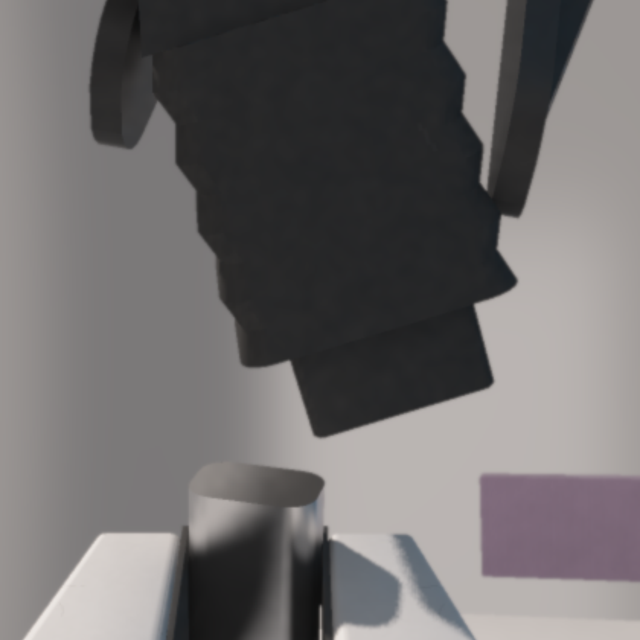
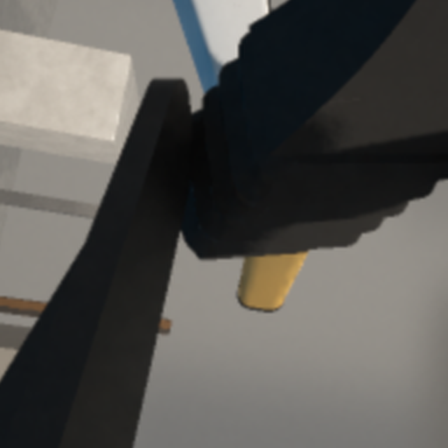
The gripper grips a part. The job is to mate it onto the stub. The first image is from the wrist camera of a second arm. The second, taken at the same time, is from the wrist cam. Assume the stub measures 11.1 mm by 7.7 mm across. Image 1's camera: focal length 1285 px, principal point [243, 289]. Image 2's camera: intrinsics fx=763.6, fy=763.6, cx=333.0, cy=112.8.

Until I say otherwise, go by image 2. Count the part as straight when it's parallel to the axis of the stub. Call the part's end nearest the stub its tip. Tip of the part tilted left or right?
Left

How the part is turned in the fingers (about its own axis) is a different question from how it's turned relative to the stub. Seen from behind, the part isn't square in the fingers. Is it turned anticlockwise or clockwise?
anticlockwise

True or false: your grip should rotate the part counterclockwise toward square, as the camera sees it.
False

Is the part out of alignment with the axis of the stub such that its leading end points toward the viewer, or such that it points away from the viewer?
toward

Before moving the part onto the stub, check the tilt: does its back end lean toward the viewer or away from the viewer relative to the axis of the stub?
away

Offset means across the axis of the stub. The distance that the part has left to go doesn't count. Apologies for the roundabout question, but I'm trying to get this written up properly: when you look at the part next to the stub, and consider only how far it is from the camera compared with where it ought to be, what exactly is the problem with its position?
It's too close to the camera

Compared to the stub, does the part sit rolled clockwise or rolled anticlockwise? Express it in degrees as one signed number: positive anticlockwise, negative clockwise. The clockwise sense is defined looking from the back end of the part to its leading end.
18.6

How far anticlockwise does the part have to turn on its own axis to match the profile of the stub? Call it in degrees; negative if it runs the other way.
-18.6
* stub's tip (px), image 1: [257, 483]
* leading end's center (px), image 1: [393, 387]
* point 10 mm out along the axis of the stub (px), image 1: [259, 372]
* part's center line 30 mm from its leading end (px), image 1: [307, 89]
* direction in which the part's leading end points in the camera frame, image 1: [0.29, 0.91, 0.29]
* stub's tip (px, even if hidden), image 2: [320, 113]
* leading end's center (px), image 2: [247, 210]
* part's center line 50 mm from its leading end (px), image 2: [432, 32]
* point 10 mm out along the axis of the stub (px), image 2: [329, 86]
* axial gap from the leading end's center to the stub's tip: 3.2 mm
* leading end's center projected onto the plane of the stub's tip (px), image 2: [246, 216]
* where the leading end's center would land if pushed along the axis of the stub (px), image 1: [392, 418]

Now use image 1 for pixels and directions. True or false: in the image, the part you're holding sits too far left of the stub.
False
